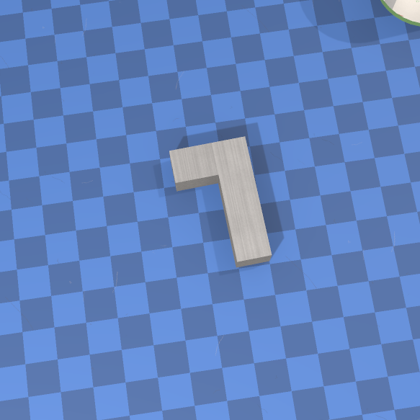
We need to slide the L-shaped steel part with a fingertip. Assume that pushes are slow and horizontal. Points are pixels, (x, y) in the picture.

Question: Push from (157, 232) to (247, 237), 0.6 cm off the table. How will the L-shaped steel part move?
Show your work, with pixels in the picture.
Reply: In the picture, it goes mostly right.
The center of mass is at (228, 192).
The push's line passes below the center of mass.
Pushing right, below the center of mass, turns it counterclockwise.
Answer: It slides, and turns counterclockwise by about 20° (seen from above).
